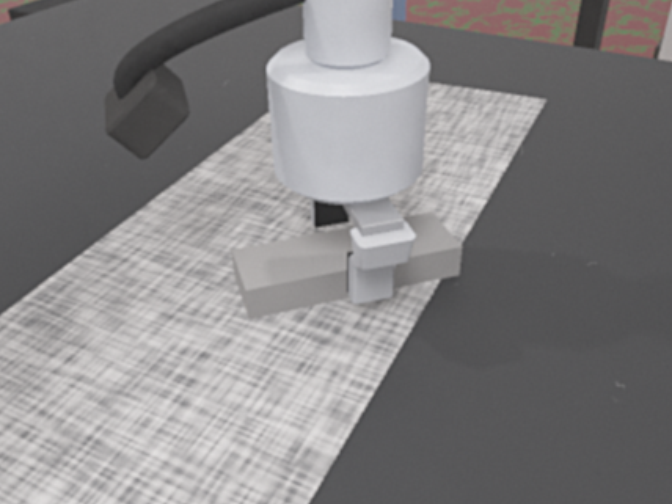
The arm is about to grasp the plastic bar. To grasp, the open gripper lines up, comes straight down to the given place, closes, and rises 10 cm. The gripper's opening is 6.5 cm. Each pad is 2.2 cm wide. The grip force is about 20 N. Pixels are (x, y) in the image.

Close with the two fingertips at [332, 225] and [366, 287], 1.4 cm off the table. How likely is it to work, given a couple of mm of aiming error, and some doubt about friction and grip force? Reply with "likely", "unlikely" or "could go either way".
likely
